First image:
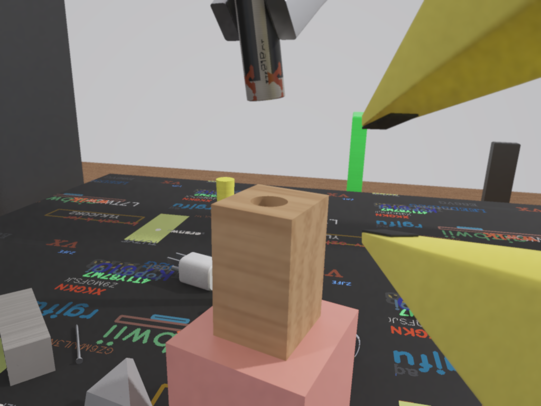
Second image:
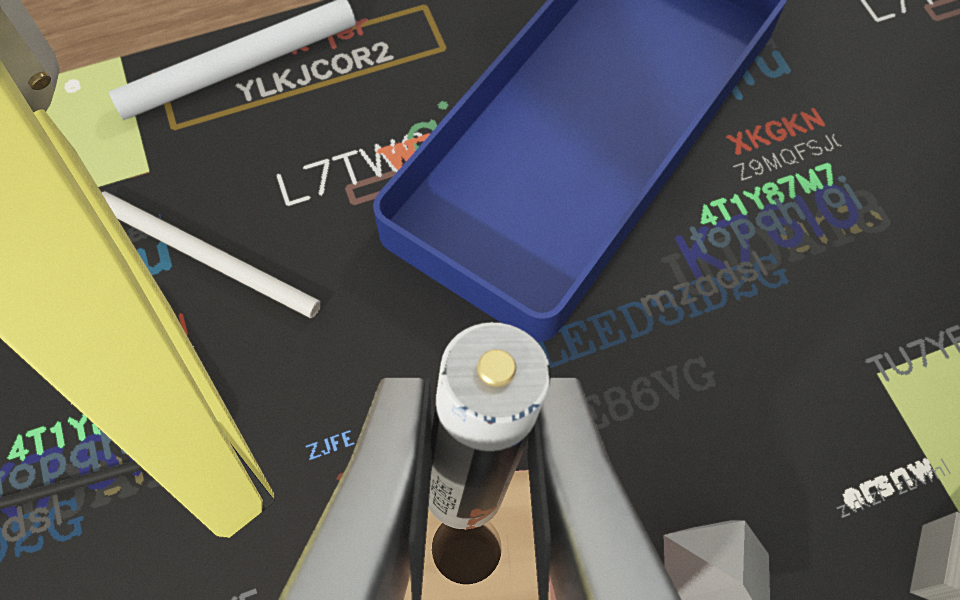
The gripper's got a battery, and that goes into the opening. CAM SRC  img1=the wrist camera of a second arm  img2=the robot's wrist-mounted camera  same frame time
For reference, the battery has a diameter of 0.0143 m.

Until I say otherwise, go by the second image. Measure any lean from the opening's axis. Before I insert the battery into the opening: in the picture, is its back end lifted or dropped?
Lifted
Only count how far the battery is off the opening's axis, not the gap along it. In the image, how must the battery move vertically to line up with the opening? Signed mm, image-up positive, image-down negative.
-3.9 mm
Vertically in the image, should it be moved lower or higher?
Lower
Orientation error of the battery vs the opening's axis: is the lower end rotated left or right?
left
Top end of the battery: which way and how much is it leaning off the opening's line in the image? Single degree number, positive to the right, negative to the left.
6°
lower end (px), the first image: [266, 99]
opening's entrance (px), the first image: [269, 201]
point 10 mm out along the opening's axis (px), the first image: [269, 177]
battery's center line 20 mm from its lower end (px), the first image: [259, 41]
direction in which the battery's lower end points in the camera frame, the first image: [0.11, 0.94, 0.32]
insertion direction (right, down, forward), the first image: [-0.02, 0.96, 0.29]
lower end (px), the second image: [463, 489]
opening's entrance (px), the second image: [466, 547]
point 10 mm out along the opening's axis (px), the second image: [466, 540]
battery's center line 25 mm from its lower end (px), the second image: [477, 439]
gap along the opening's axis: 40.2 mm
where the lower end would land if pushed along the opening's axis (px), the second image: [466, 529]
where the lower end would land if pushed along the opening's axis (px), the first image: [264, 203]
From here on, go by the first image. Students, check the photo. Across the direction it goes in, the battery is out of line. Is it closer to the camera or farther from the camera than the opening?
Closer
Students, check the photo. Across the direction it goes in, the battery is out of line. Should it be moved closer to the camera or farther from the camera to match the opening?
Farther
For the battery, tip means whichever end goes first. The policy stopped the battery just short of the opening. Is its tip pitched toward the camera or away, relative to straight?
Its tip is pitched away from the camera.
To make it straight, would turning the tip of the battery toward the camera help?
Yes
